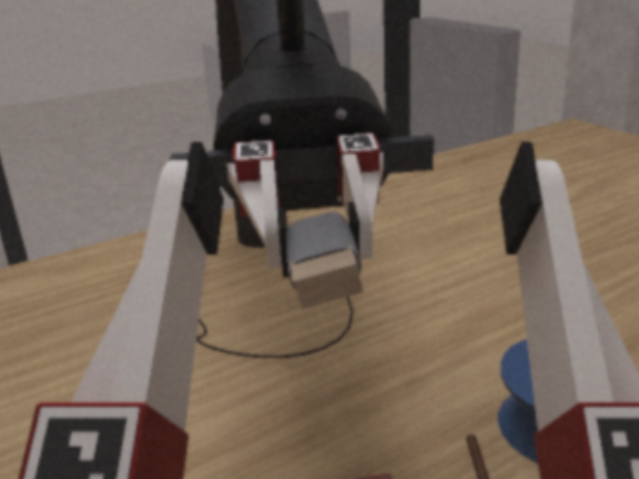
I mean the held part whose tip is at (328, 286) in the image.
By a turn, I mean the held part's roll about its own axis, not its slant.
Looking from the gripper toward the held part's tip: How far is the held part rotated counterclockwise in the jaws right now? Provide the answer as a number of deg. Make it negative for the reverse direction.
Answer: -11
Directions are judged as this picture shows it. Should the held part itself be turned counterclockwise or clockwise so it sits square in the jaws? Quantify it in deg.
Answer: clockwise, 11 degrees
